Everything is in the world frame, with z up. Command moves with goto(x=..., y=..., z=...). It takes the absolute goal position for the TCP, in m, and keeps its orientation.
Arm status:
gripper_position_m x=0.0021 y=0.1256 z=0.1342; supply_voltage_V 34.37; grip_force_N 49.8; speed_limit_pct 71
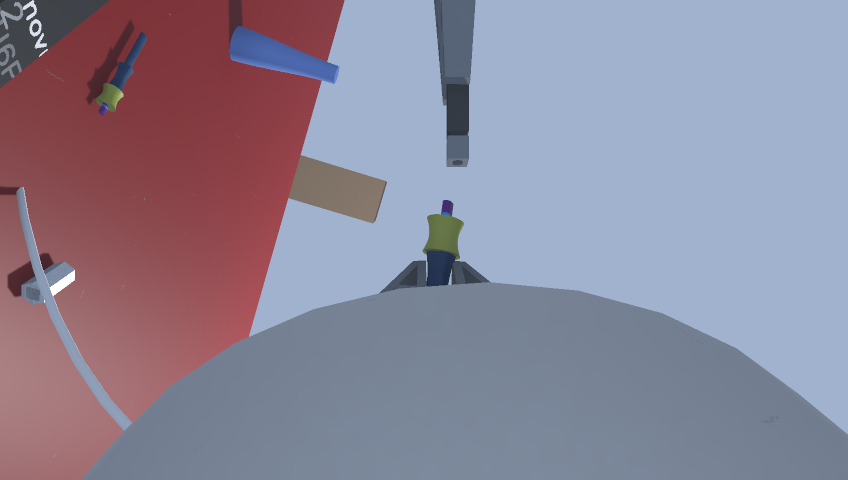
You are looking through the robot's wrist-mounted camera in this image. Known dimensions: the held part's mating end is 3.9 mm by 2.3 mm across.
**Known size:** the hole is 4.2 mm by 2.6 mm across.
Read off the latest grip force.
49.8 N
